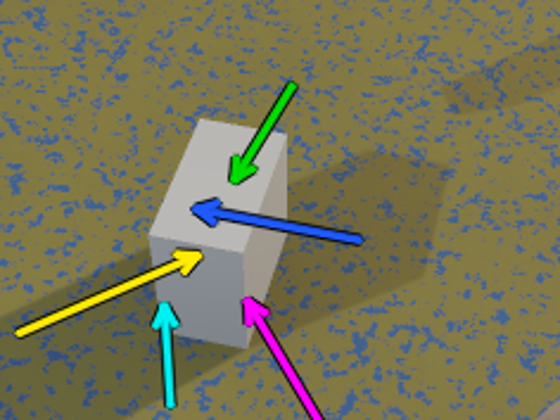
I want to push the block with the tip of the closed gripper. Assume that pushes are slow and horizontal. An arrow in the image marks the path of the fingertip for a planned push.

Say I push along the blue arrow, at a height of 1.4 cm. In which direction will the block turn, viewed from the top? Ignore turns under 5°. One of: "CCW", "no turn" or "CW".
CCW
